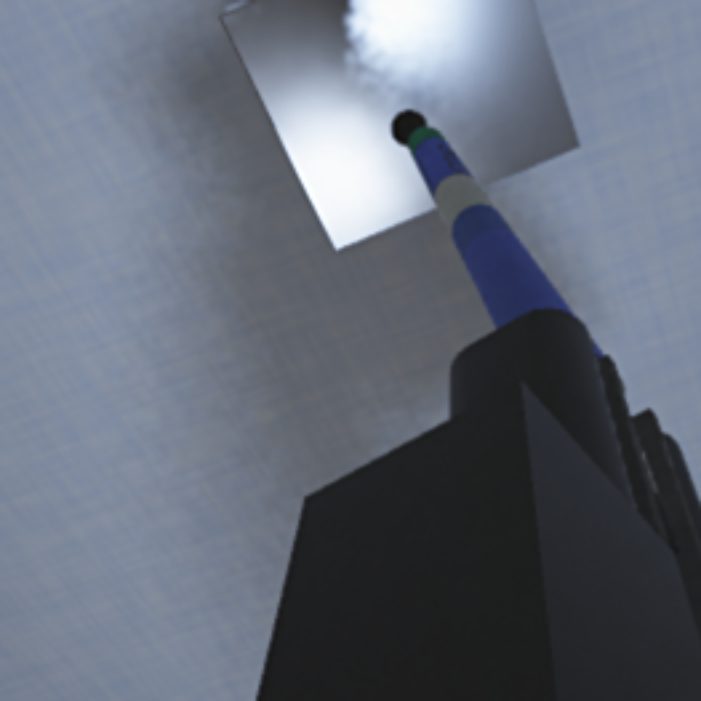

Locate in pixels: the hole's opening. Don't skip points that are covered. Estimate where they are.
(409, 128)
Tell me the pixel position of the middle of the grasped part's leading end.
(425, 143)
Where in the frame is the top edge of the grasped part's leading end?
(425, 129)
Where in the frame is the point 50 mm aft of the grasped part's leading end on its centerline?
(463, 206)
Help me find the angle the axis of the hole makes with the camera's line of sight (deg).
12°
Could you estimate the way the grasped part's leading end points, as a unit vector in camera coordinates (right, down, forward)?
[-0.19, -0.35, 0.92]
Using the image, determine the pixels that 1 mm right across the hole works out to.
3.4
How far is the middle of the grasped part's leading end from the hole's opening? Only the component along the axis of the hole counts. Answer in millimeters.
Can't tell exactly from nearly end-on: probably 10 to 31 mm. A look from the side would help.
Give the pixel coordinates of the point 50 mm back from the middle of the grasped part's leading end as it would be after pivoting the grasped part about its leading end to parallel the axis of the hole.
(454, 198)
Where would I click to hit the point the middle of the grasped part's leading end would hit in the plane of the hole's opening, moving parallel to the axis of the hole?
(415, 123)
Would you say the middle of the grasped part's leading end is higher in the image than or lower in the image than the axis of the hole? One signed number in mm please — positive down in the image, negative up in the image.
-1
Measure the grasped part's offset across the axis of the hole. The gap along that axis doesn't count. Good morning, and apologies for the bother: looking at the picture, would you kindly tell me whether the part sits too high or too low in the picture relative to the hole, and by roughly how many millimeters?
Too high, by 1 mm
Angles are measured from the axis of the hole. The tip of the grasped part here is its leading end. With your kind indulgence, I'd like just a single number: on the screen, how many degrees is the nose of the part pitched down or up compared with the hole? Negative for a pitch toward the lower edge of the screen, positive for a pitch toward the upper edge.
+2°
